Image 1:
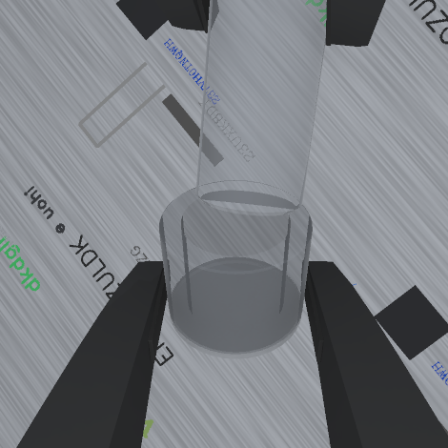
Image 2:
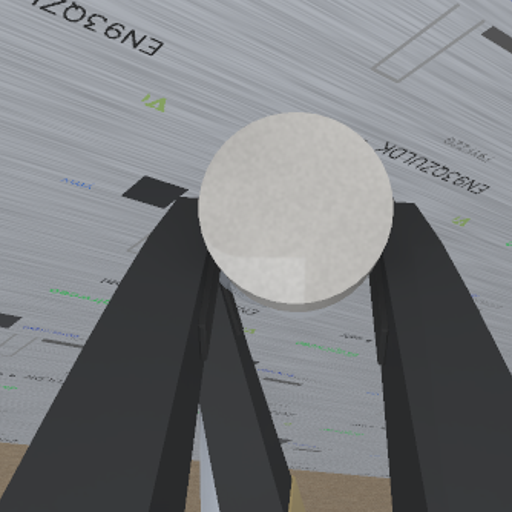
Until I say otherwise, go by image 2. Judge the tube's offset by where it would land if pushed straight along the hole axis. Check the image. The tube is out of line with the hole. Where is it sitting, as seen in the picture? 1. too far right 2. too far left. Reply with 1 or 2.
1
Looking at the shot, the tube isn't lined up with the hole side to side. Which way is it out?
Right
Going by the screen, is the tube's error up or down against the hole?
The error is down on the screen.
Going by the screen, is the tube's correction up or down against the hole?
The correction is up on the screen.
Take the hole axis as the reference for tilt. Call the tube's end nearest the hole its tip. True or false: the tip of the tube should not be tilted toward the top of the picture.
False
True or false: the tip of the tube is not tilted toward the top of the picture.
True
